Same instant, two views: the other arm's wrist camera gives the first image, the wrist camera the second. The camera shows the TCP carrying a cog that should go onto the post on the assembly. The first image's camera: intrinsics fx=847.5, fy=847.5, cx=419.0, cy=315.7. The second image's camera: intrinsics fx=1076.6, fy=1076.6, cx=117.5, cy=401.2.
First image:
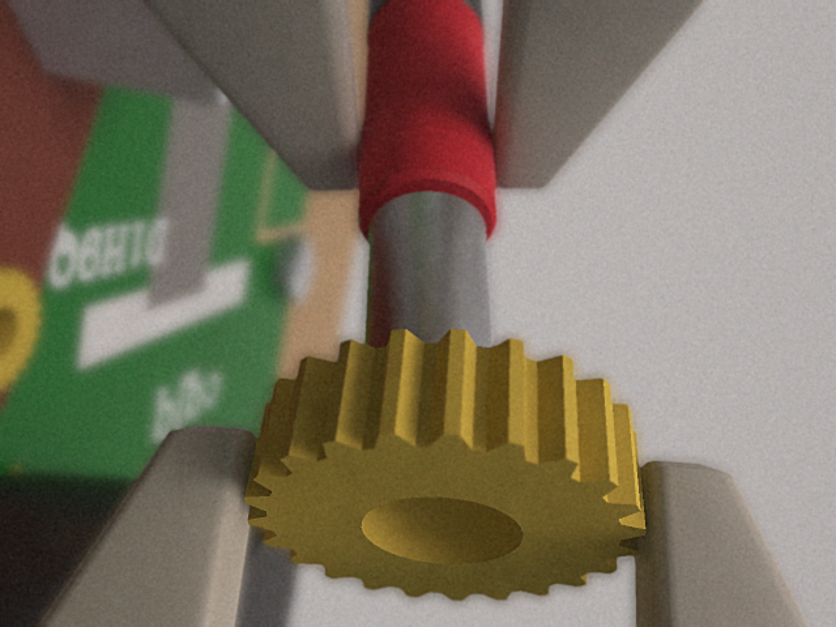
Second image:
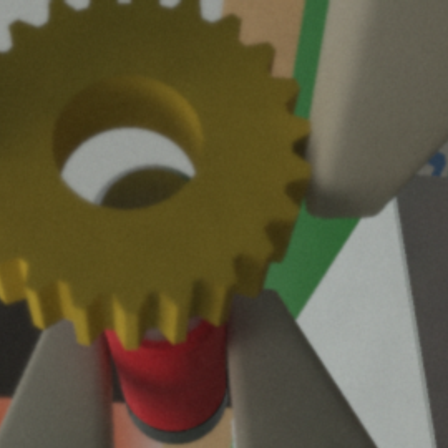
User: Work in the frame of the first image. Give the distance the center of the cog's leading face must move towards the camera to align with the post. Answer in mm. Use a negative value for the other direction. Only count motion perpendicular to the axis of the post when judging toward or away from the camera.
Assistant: 0
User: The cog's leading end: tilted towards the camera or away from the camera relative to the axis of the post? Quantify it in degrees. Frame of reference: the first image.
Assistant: 1.1 degrees away
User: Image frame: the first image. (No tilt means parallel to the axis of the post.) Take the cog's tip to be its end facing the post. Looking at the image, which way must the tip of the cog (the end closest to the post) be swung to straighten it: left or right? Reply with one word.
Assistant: left
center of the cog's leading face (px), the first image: (447, 438)
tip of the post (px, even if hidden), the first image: (428, 391)
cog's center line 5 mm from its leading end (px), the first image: (444, 497)
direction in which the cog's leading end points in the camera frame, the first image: [0.08, -0.79, 0.61]
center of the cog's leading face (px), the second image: (128, 189)
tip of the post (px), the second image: (149, 213)
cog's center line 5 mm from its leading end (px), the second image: (127, 160)
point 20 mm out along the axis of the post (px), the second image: (129, 82)
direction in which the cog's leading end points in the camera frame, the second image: [0.02, 0.29, 0.96]
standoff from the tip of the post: 4 mm
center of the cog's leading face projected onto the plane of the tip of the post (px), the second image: (132, 213)
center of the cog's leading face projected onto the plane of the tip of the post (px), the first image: (446, 392)
